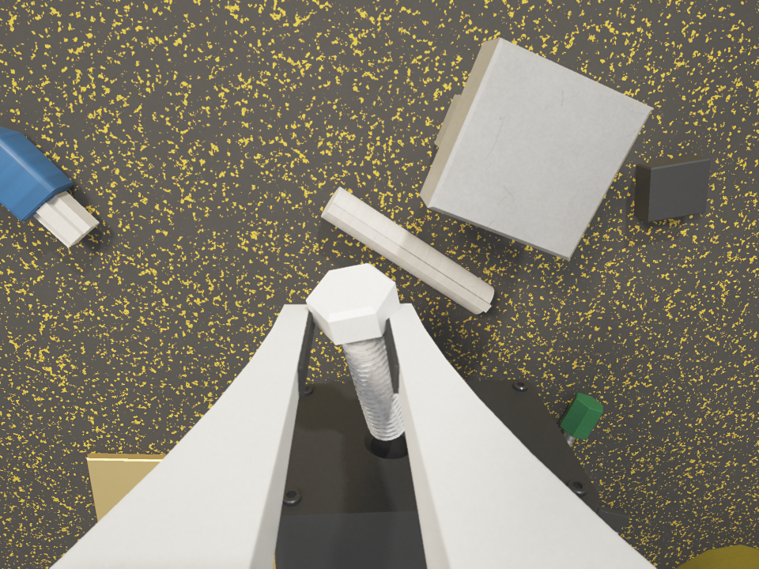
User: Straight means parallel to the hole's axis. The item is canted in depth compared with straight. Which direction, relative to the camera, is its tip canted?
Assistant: Away from the camera

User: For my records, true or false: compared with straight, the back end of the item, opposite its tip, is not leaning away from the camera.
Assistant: True

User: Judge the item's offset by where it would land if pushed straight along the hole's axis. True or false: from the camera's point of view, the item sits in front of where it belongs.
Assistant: True

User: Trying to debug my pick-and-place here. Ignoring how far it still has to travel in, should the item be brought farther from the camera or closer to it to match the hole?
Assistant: Farther

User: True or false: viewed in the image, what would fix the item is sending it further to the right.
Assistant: True

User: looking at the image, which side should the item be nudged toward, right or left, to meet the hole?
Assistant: right

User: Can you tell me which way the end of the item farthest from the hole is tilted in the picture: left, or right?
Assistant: Left
